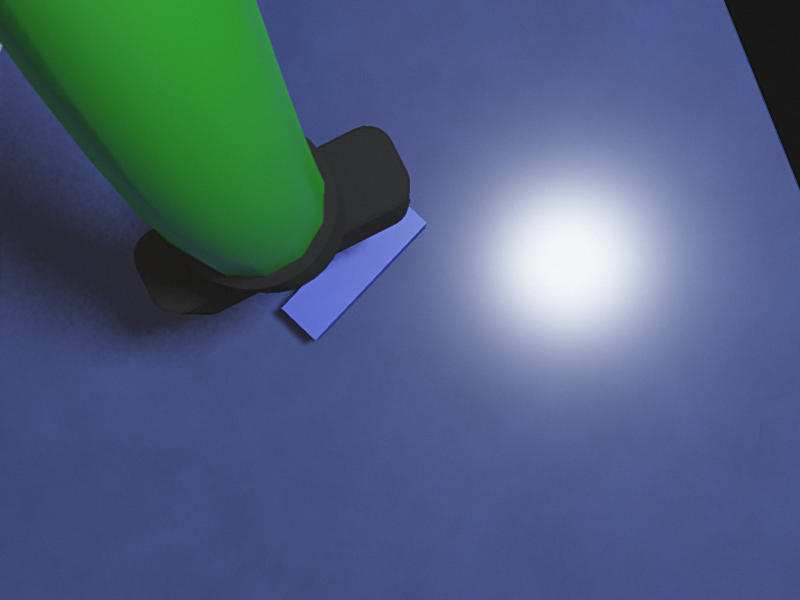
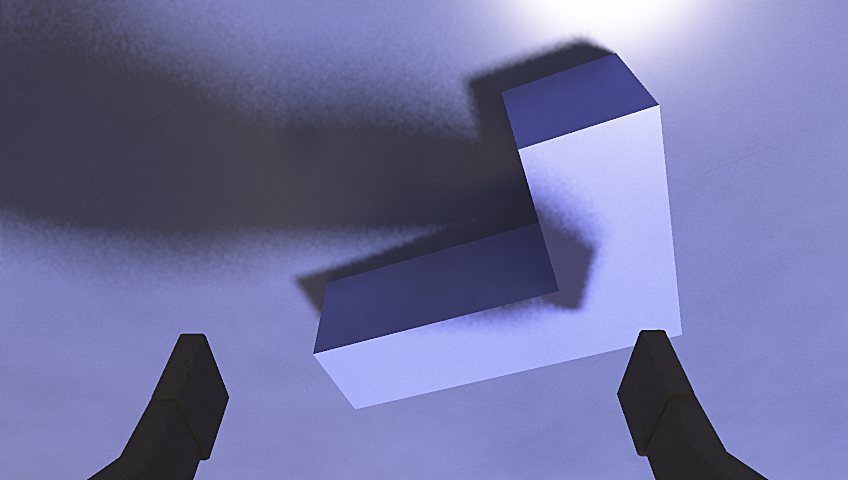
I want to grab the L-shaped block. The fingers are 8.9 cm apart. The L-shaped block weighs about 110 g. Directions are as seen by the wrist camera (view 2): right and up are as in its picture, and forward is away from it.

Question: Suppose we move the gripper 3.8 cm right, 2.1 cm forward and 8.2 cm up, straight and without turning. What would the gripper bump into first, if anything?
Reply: The L-shaped block

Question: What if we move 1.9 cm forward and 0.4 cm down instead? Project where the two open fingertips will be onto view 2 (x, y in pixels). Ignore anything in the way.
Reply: (247, 364) and (597, 361)

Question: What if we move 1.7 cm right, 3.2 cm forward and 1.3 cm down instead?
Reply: (325, 386) and (645, 384)

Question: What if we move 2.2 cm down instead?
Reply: (218, 465) and (626, 461)

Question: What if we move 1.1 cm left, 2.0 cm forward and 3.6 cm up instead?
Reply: (208, 206) and (555, 203)

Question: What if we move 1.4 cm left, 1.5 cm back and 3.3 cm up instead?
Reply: (114, 213) and (582, 210)

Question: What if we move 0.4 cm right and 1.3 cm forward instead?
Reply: (256, 354) and (624, 351)
